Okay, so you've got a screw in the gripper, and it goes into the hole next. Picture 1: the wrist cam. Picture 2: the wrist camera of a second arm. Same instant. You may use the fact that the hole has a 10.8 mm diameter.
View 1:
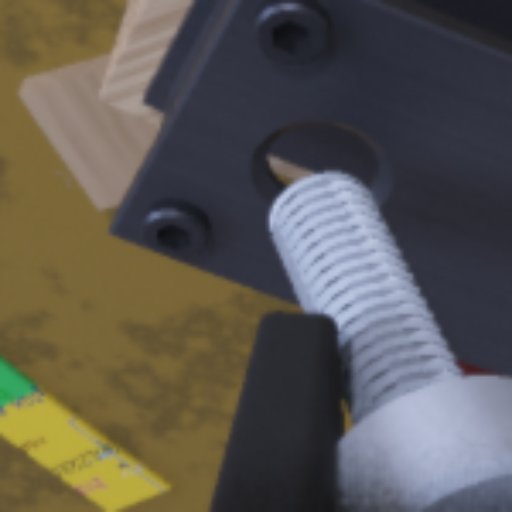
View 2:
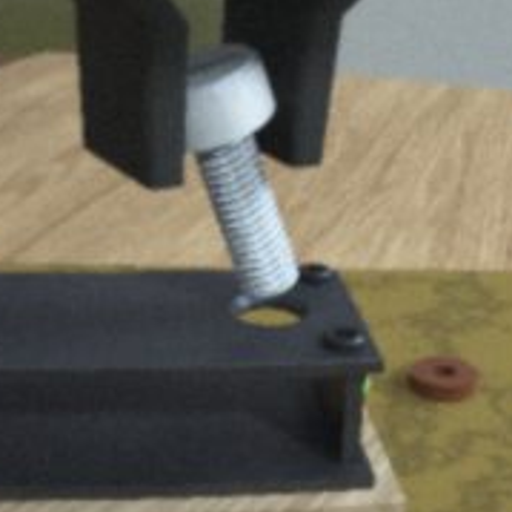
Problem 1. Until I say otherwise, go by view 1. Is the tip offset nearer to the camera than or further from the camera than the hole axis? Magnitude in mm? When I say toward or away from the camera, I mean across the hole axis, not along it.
0.1 mm nearer
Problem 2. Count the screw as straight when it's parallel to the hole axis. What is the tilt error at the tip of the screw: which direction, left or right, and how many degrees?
Left, 21°
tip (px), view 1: (319, 210)
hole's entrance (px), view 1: (321, 174)
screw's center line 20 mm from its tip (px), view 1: (392, 365)
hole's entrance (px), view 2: (269, 308)
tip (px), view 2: (269, 281)
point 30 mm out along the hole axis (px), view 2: (275, 133)
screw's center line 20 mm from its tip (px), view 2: (234, 178)
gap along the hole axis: 5.0 mm
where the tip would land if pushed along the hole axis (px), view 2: (269, 308)
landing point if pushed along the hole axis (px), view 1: (322, 174)
